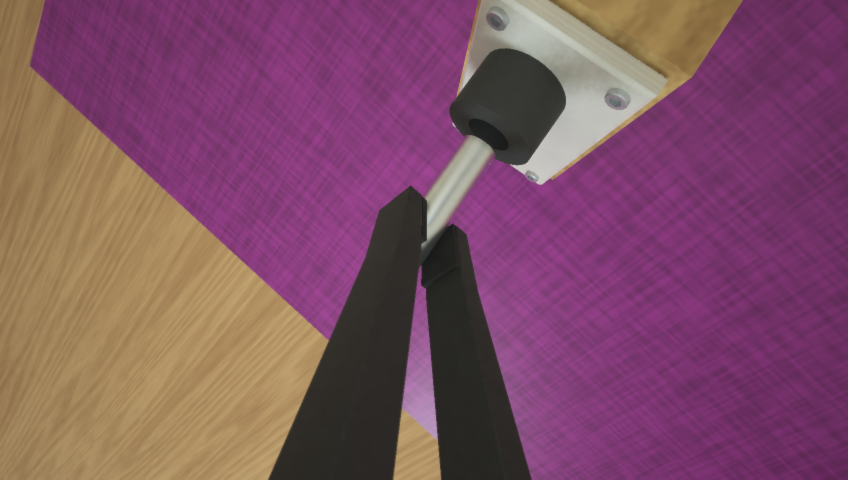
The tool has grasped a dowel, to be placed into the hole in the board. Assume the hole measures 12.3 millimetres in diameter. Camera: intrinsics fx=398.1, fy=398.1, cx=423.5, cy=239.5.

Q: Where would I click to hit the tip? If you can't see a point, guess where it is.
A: (483, 142)
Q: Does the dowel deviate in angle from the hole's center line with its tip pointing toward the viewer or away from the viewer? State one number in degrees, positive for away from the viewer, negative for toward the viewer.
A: 1
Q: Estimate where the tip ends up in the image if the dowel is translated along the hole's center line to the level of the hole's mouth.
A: (487, 136)
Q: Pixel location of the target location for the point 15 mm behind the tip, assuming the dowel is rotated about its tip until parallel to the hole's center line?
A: (450, 187)
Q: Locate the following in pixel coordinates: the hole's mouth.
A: (488, 134)
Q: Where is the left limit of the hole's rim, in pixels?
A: (469, 121)
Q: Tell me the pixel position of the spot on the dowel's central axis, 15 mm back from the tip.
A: (451, 187)
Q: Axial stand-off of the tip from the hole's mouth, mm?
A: 2 mm
